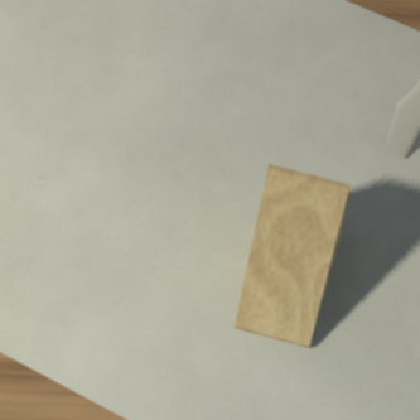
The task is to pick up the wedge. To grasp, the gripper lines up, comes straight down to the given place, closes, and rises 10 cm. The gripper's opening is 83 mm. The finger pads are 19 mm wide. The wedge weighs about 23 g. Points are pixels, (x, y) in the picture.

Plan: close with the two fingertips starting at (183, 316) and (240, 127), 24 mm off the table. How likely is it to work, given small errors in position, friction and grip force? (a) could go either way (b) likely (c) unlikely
c
